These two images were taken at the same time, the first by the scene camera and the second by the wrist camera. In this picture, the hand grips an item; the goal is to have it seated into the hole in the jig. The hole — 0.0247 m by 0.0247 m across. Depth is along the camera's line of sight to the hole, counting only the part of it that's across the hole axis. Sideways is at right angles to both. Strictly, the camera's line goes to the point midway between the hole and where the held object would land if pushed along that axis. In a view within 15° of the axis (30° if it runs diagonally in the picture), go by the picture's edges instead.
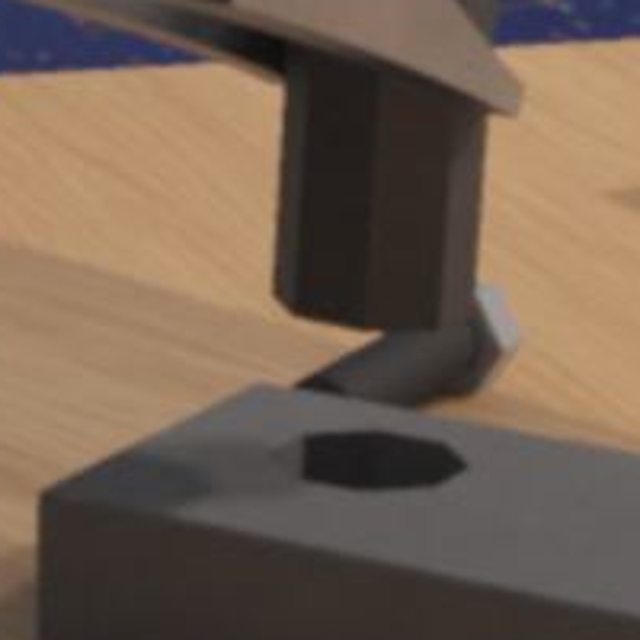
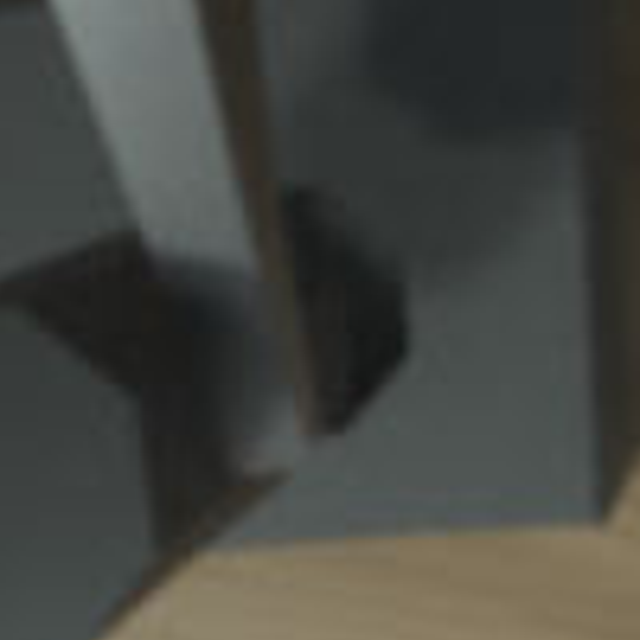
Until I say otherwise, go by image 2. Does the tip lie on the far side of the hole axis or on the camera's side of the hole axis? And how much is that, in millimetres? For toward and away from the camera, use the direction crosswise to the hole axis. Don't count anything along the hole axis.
0 mm
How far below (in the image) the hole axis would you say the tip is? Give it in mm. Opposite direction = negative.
0
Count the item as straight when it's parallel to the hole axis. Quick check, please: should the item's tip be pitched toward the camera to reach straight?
No
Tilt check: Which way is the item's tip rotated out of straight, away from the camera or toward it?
The tip is rotated 2.1° toward the camera.
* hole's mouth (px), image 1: (368, 460)
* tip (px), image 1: (371, 304)
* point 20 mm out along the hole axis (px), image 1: (372, 315)
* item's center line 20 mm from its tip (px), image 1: (381, 156)
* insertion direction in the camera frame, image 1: [0.01, 0.97, 0.24]
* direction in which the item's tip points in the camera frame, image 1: [-0.02, 0.97, 0.26]
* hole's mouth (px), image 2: (278, 315)
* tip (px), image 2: (209, 354)
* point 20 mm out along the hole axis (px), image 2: (214, 353)
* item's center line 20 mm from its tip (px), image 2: (120, 406)
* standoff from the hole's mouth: 22 mm
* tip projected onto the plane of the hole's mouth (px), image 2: (279, 313)
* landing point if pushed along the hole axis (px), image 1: (367, 460)
